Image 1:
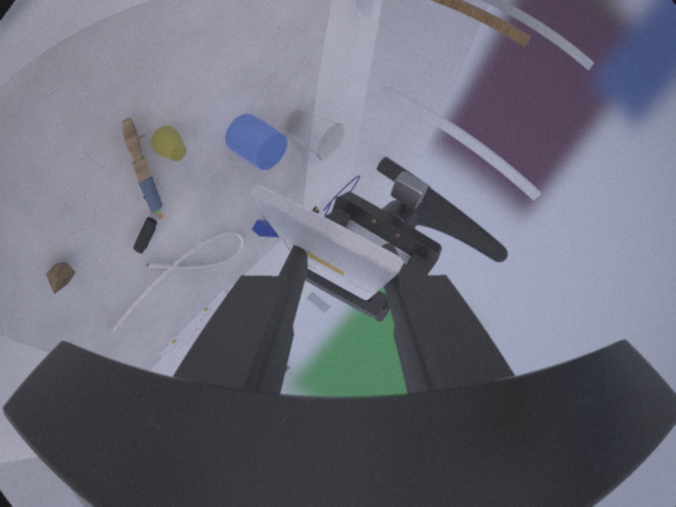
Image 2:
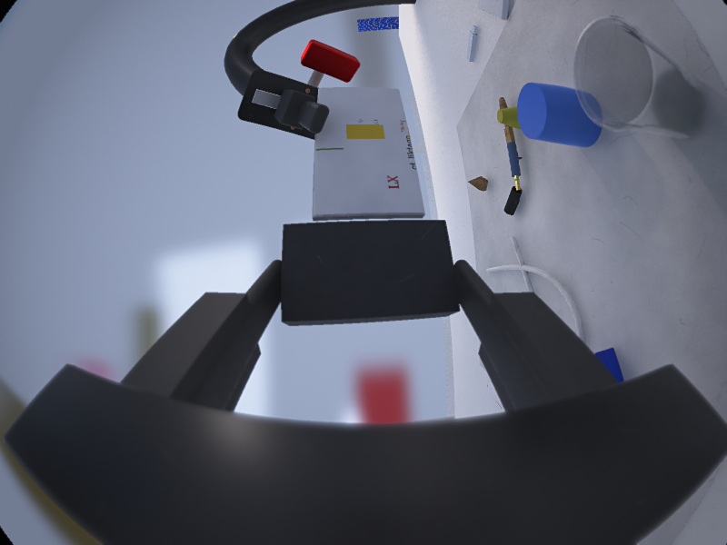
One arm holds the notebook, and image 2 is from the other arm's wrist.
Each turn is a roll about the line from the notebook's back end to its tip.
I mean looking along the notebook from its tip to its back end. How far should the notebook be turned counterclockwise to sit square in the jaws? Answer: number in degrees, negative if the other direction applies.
-29
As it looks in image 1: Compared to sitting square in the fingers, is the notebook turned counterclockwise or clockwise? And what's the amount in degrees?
29° clockwise
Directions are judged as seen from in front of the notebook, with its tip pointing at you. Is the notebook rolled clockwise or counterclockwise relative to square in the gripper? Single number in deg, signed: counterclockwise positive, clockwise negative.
29
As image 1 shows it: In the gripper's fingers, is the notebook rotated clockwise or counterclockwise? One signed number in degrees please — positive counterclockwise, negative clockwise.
-29
